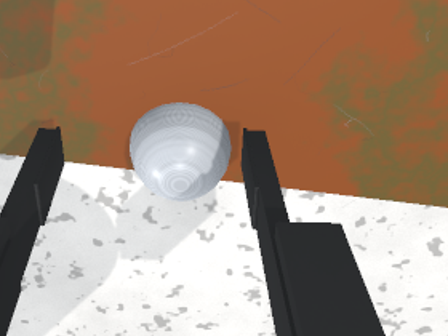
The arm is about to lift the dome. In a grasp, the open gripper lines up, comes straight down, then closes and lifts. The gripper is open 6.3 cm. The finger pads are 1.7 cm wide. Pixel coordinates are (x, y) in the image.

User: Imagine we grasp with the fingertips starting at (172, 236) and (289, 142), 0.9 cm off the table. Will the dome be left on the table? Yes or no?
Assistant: Yes
